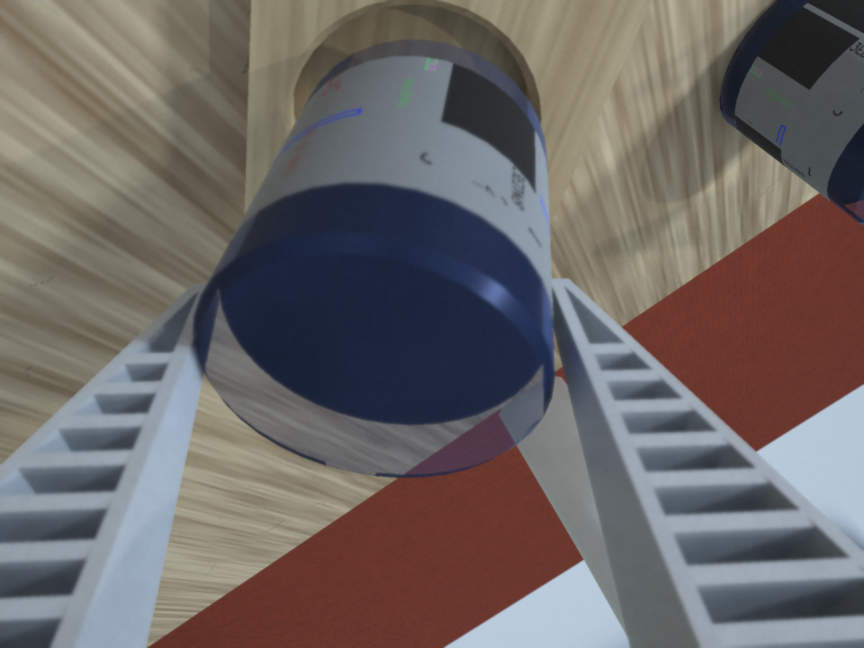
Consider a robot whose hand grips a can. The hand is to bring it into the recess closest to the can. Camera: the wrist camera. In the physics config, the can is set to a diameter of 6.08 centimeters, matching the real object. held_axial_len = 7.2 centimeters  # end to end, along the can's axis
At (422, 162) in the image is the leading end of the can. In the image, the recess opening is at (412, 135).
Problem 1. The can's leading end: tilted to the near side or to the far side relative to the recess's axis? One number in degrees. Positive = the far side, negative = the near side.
1
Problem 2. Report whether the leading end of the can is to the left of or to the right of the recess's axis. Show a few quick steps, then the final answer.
Leading end at (422, 162), recess at (412, 135)
Gap along the axis ≈ 11.0 mm
Pushed straight in, it lands at (419, 139)
Its miss has a component of 6.6 px right
Scale that way ≈ 3.86 px/mm
Offset = 6.6 / 3.86 = 1.7 mm
So: Right
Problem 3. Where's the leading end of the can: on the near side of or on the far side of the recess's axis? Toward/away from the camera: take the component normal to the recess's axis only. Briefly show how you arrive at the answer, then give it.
Leading end at (422, 162), recess at (412, 135)
Gap along the axis ≈ 11.0 mm
Pushed straight in, it lands at (419, 139)
Its miss has a component of 4.5 px to the far side
Scale that way ≈ 3.52 px/mm
Offset = 4.5 / 3.52 = 1.3 mm
So: Far side
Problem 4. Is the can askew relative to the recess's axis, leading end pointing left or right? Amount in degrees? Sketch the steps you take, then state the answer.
Leading end at (422, 162)
50 mm back along its center line: (390, 299)
If it were straight, that would be at (435, 301)
The difference has a component of 45.0 px left
At about 5.22 px/mm, that's 45.0 / 5.22 = 8.6 mm
Its rear end leans asin(8.6 / 50) = 10° that way, so its leading end points right
So: Right, 10°
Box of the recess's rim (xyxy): [289, 8, 533, 232]
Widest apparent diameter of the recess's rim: 244 px
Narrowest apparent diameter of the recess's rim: 223 px
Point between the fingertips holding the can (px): (385, 289)
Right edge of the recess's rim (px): (533, 125)
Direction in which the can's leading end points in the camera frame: [0.11, -0.71, 0.70]
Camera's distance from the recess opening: 16.8 cm
